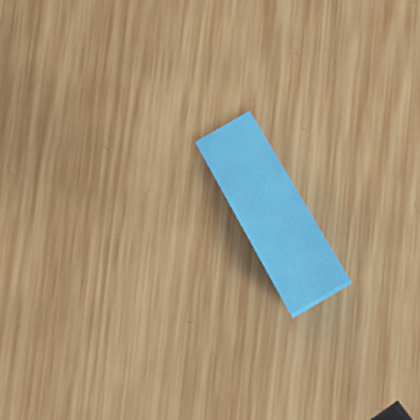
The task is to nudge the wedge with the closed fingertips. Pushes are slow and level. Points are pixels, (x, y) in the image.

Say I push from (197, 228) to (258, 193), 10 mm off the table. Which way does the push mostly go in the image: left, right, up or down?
right

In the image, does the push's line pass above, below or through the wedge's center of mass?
Above it

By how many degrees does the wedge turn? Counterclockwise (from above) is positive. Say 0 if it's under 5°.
-27
